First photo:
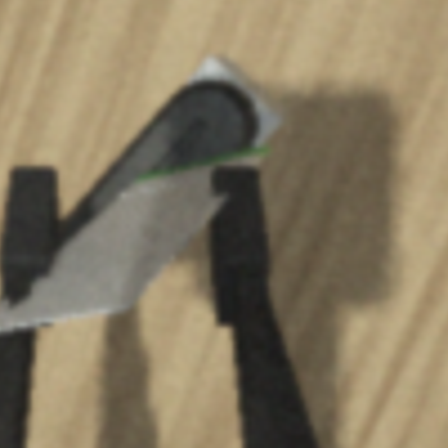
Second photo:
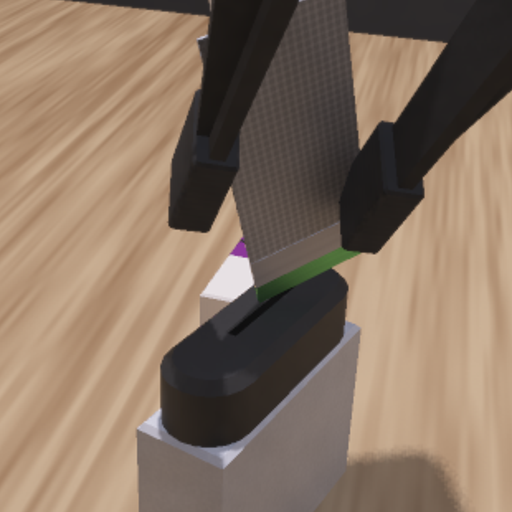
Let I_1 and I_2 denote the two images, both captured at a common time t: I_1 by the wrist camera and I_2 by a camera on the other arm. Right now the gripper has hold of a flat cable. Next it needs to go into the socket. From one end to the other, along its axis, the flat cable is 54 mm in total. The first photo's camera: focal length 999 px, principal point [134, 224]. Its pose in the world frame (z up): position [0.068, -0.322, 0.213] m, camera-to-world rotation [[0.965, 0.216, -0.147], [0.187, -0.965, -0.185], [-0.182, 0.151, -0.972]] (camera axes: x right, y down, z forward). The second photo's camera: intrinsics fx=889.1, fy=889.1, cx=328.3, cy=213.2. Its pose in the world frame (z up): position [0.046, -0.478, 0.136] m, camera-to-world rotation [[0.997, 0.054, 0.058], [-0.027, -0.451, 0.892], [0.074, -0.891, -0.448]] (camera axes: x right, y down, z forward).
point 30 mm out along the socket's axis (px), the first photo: [120, 198]
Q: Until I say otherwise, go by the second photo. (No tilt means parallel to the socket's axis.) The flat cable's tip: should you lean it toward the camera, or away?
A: toward
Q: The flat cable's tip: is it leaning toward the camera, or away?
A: away
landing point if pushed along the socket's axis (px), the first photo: [207, 160]
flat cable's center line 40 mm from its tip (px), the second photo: [285, 94]
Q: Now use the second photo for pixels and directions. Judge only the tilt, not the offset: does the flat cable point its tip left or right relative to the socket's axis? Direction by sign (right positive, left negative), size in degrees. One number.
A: +10
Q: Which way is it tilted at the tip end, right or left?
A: right
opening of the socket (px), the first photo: [155, 175]
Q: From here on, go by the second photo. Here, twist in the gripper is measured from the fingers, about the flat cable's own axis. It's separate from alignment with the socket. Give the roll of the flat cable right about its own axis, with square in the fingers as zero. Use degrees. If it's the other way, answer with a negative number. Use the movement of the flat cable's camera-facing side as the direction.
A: +22
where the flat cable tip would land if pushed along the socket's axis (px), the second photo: [313, 291]
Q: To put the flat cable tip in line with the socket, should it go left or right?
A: left
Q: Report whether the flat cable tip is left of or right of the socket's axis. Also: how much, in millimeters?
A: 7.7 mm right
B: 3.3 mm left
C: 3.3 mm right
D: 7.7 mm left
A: A
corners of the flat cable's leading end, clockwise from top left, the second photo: [259, 300], [366, 247], [368, 249], [261, 302]
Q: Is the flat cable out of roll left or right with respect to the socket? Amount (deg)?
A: left, 32°
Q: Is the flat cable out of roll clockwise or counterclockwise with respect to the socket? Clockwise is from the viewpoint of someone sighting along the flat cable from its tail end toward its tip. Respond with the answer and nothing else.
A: clockwise
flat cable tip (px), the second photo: [314, 274]
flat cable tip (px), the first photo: [204, 162]
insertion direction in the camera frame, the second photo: [-0.07, 0.89, 0.45]
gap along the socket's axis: 3.5 mm
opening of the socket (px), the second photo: [269, 301]
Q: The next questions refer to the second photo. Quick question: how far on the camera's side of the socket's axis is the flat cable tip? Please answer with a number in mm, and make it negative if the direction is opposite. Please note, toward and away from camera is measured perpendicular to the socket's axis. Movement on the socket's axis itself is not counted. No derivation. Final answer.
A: -4.5
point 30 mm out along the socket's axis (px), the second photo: [277, 144]
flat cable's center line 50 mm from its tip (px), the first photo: [62, 304]
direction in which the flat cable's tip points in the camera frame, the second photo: [0.10, 0.71, 0.69]
